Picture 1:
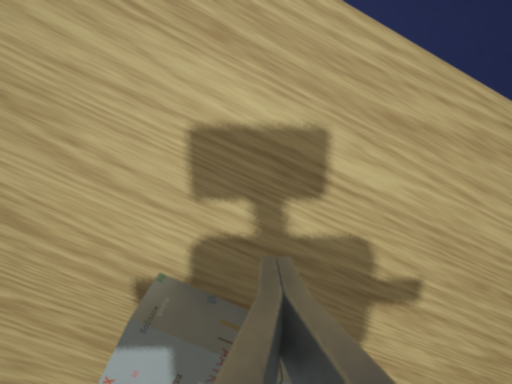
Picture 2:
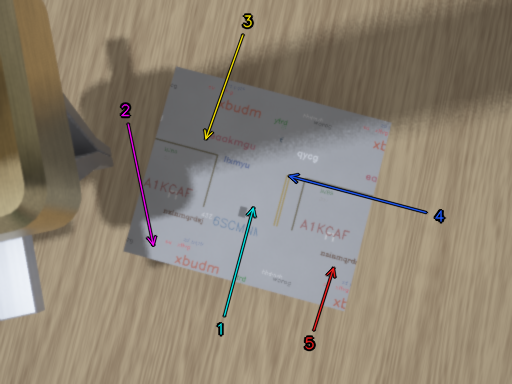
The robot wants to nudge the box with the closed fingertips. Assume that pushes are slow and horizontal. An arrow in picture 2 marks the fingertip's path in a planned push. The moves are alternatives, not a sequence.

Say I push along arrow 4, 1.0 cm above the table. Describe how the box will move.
It slides, and turns counterclockwise by about 15° (seen from above).

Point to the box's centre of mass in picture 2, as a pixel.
(258, 188)

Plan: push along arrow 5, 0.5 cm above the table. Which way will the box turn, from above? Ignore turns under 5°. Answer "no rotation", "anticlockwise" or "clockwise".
anticlockwise
